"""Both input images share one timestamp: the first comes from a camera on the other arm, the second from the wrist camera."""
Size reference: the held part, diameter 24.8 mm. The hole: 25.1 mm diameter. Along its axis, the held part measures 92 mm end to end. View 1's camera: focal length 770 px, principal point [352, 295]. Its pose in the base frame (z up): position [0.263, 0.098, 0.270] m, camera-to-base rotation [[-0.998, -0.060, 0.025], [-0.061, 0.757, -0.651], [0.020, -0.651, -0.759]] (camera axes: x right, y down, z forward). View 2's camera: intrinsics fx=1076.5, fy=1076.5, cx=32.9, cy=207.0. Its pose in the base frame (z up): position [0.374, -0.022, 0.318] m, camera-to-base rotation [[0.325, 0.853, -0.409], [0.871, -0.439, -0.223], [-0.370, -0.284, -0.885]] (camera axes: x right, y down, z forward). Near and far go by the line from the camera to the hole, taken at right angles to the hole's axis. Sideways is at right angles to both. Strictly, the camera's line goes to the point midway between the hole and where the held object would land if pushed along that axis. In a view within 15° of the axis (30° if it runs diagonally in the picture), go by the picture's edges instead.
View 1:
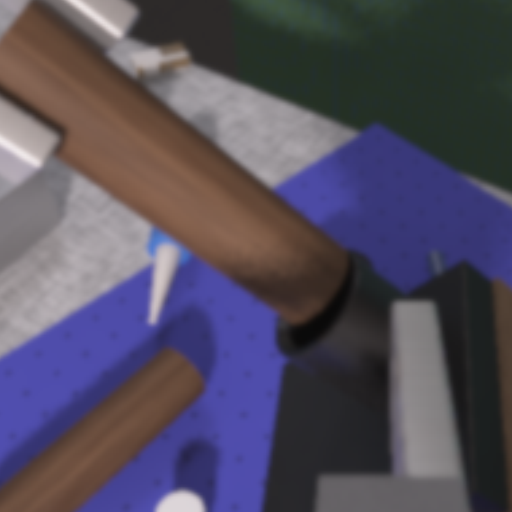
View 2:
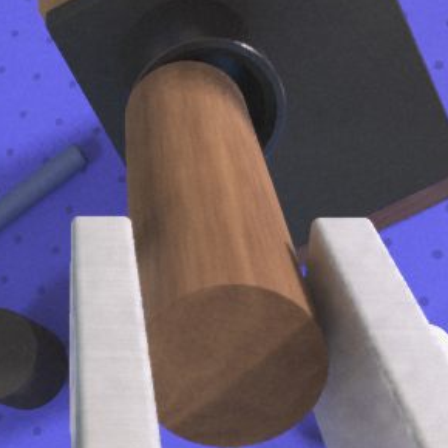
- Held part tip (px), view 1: [314, 283]
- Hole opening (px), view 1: [314, 302]
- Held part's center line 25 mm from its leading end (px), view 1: [243, 228]
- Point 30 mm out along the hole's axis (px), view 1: [224, 242]
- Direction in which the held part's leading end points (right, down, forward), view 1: [0.69, 0.53, 0.49]
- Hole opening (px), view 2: [206, 115]
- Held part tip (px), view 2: [185, 119]
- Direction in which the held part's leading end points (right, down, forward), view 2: [0.07, -0.42, 0.90]
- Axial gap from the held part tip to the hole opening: 2.4 mm
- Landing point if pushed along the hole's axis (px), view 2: [184, 115]
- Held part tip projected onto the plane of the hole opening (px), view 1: [321, 287]

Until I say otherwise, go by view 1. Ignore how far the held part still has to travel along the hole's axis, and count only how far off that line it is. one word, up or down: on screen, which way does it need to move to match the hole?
down

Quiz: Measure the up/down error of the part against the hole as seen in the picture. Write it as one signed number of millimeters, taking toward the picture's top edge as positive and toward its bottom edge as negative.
+4.4 mm

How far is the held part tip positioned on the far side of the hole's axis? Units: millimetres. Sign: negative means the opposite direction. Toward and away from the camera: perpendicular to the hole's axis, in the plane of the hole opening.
1.5

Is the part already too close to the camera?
No

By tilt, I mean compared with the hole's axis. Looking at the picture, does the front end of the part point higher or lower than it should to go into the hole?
lower

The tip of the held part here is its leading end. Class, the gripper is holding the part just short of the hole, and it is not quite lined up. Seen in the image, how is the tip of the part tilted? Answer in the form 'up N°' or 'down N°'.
down 3°

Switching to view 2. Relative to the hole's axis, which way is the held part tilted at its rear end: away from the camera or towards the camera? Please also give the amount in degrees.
1 deg towards

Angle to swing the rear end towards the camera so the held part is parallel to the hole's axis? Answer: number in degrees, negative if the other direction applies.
-1

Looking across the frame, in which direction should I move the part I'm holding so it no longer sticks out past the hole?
To the right.
